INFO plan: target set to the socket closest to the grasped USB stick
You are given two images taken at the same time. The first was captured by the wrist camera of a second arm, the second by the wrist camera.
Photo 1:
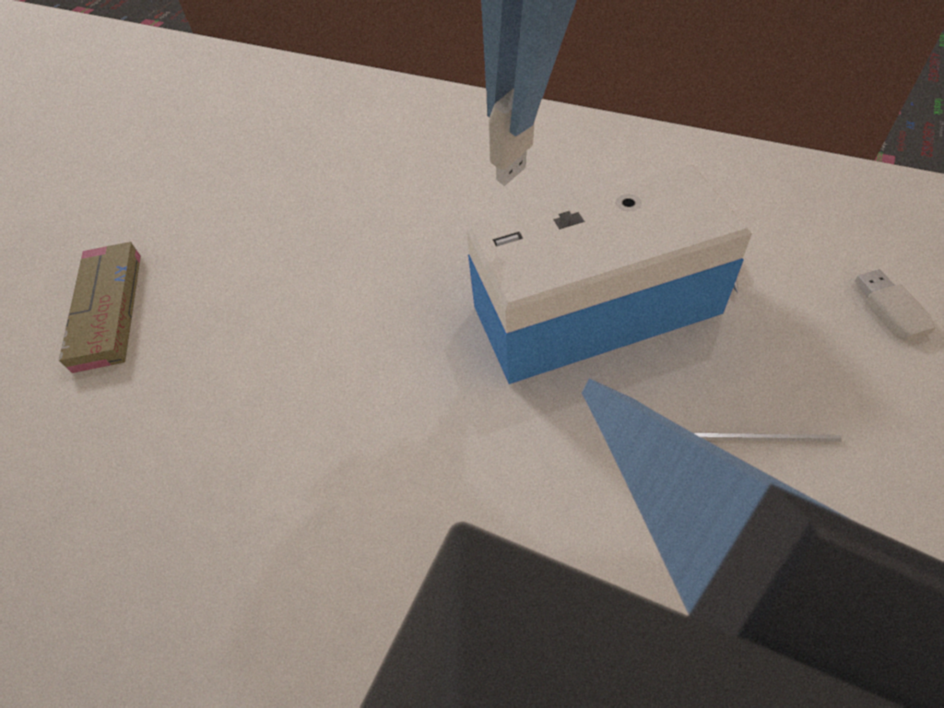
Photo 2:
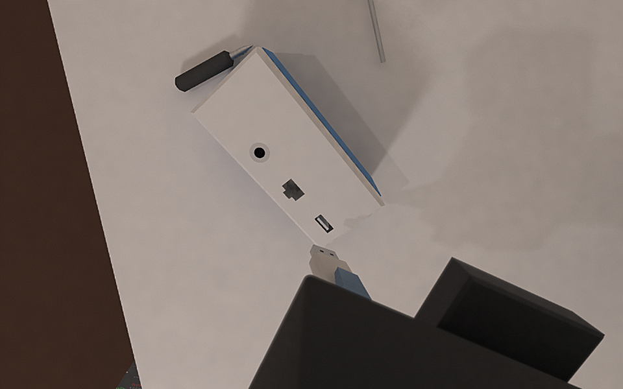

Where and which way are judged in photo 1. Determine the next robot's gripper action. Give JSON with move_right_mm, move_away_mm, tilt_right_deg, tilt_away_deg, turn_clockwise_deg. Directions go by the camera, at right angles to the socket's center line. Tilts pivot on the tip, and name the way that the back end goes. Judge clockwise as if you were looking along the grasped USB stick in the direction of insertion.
{"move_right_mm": -2.4, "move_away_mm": -0.7, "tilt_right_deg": -2, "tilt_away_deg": 13, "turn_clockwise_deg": 26}
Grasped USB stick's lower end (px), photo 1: x=511, y=173
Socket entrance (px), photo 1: x=507, y=238
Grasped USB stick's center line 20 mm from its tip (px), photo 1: x=511, y=137
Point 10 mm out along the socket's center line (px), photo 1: x=507, y=221
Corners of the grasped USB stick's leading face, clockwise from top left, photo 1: x=495, y=180, x=517, y=161, x=526, y=167, x=504, y=186
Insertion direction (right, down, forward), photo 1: [0.08, 0.58, 0.81]
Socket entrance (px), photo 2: x=324, y=223
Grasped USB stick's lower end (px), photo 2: x=322, y=251
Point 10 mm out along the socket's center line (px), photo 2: x=324, y=232
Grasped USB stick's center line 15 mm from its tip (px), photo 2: x=329, y=266
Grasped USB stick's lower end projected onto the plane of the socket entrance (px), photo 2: x=321, y=220
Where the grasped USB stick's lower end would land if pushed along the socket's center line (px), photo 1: x=513, y=237
